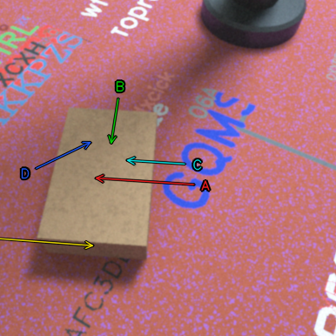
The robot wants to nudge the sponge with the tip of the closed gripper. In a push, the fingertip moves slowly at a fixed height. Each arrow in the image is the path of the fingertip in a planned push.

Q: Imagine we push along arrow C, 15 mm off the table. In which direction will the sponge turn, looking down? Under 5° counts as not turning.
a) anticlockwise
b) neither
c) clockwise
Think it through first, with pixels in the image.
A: The push goes from (184, 163) to (127, 160).
In the image, it goes mostly left.
The center of mass is at (105, 178).
The push's line passes above the center of mass.
Pushing left, above the center of mass, turns it counterclockwise.
Answer: a
